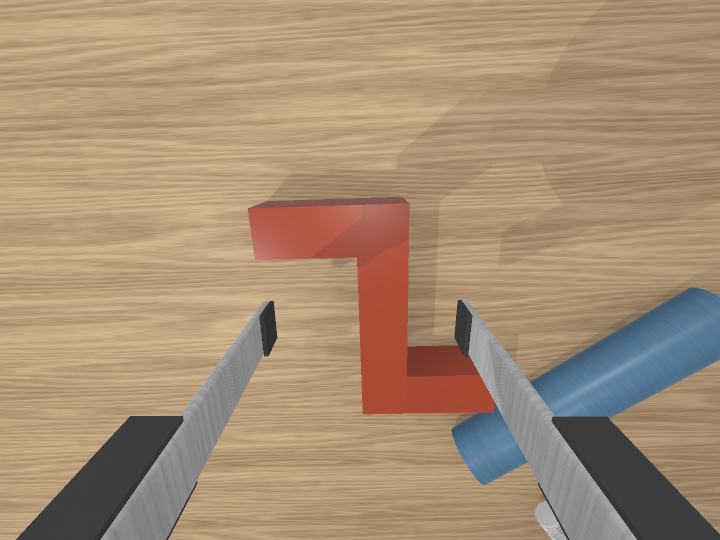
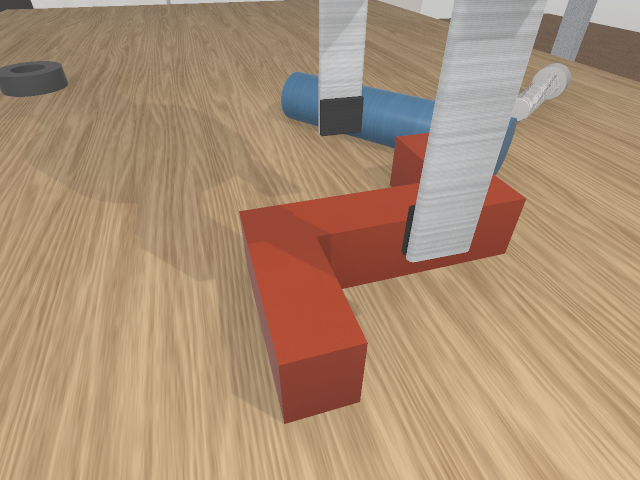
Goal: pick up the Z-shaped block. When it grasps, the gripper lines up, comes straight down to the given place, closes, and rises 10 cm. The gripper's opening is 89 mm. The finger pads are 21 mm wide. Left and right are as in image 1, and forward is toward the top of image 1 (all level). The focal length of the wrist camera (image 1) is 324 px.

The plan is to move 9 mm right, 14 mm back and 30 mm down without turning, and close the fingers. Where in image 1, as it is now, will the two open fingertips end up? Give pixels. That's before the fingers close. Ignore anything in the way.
(305, 318) and (454, 317)

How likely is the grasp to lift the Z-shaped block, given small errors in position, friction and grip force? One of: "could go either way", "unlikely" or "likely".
likely

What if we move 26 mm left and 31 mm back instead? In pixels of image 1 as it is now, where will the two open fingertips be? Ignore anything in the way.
(230, 372) and (399, 372)

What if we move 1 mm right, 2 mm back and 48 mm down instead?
(297, 288) and (437, 287)

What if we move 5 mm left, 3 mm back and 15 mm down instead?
(274, 313) and (438, 312)
